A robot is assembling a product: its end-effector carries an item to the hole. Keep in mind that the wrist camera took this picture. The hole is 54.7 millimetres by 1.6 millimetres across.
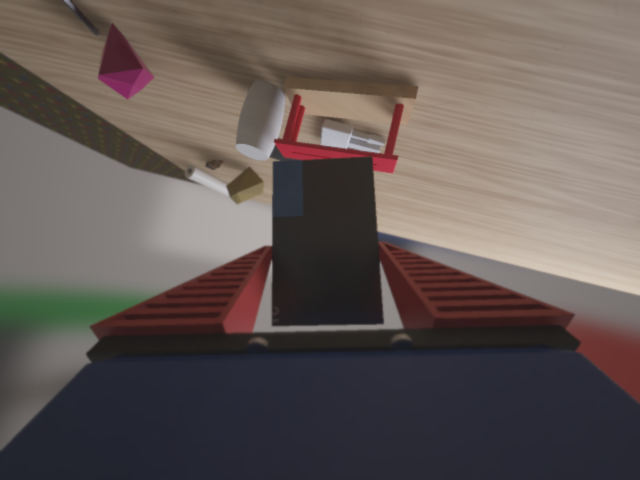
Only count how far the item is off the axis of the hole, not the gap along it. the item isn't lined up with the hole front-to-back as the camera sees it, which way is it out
forward, toward the camera
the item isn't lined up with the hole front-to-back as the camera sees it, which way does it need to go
back, away from the camera
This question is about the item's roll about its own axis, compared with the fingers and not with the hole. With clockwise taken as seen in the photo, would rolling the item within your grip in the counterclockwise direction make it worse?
Yes
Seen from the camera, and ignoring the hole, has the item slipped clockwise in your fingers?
No
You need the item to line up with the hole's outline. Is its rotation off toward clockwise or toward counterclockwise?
It's off toward clockwise.
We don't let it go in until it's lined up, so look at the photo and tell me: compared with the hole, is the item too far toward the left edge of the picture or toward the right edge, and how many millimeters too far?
Toward the left edge, 5.5 mm
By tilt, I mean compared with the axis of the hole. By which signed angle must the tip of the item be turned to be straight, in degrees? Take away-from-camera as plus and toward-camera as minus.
-6°
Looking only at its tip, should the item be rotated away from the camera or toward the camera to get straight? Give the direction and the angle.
Toward the camera, 6°
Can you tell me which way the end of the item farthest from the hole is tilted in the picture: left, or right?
Right
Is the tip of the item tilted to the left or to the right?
The tip is tilted to the left.
